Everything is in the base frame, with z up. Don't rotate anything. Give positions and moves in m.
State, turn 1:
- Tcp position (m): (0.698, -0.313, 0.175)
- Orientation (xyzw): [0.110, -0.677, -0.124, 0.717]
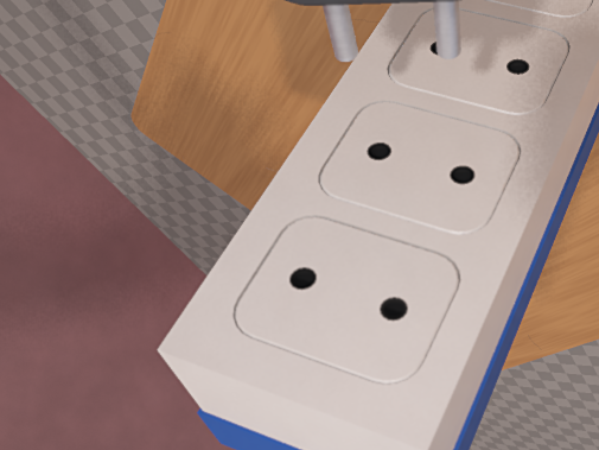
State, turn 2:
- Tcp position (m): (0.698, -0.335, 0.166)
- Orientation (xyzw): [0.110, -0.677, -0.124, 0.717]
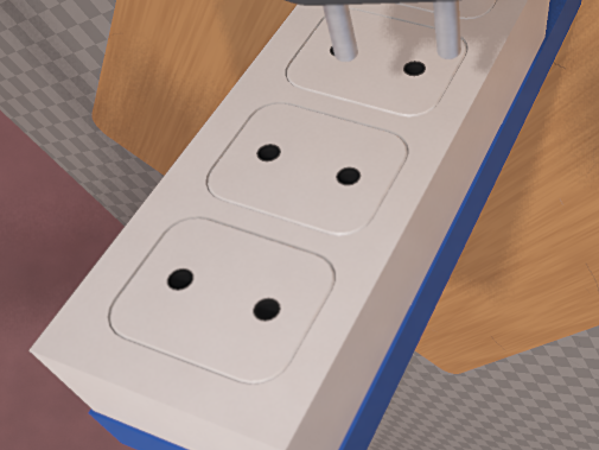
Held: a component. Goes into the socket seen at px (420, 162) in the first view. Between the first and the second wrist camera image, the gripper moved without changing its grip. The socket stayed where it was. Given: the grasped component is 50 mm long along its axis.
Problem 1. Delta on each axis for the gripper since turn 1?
(0.000, -0.022, -0.009)
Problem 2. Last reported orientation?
[0.110, -0.677, -0.124, 0.717]
